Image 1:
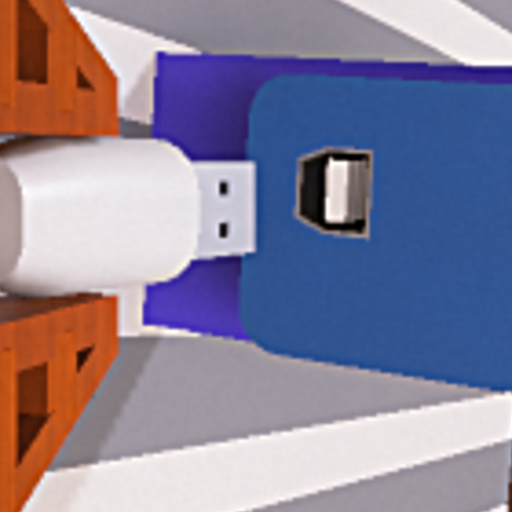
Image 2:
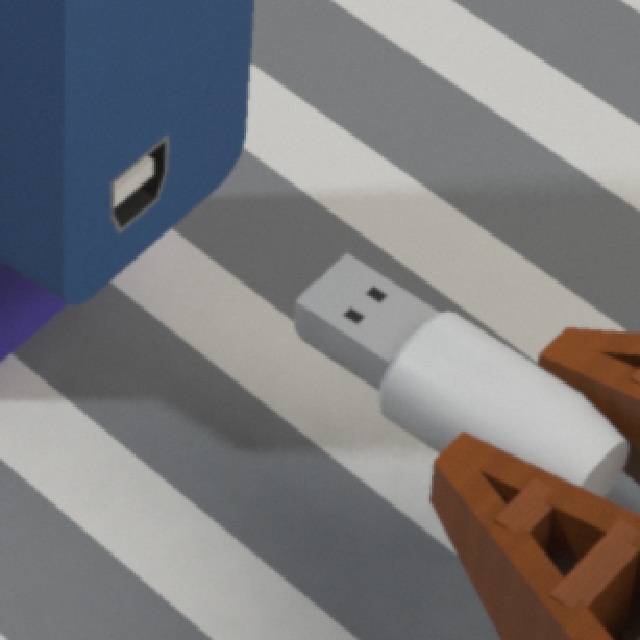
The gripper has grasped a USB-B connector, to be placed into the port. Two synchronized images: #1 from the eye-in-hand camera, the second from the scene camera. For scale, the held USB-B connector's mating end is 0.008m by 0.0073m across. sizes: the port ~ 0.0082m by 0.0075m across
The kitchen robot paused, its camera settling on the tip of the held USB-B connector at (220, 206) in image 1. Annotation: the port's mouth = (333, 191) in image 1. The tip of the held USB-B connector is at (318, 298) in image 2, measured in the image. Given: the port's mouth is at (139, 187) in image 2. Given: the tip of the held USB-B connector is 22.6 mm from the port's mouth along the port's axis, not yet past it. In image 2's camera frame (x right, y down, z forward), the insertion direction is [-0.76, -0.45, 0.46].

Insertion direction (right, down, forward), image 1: [0.52, -0.03, 0.86]
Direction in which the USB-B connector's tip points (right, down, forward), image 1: [0.54, 0.00, 0.84]
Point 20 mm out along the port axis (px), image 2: (296, 279)
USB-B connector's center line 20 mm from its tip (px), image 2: (480, 405)
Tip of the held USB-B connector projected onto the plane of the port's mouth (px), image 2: (141, 194)
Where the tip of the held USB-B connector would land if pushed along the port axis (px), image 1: (322, 193)
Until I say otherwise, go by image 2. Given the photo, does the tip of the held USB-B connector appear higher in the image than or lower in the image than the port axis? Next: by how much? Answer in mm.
Lower, 0.5 mm
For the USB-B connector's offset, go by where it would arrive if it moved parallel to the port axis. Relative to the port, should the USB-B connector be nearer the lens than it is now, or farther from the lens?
Nearer
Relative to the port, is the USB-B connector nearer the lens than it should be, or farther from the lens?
Farther
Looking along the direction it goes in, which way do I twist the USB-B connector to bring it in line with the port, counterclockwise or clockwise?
Twist it 4° clockwise.
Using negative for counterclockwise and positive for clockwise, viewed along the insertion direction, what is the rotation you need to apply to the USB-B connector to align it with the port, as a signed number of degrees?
+4°
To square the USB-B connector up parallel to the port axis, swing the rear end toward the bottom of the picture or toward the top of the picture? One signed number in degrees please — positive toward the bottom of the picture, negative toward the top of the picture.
-2
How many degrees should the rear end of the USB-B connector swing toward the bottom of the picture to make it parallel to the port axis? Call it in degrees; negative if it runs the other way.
-2
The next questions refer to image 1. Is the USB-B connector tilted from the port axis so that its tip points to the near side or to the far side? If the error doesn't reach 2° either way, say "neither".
neither
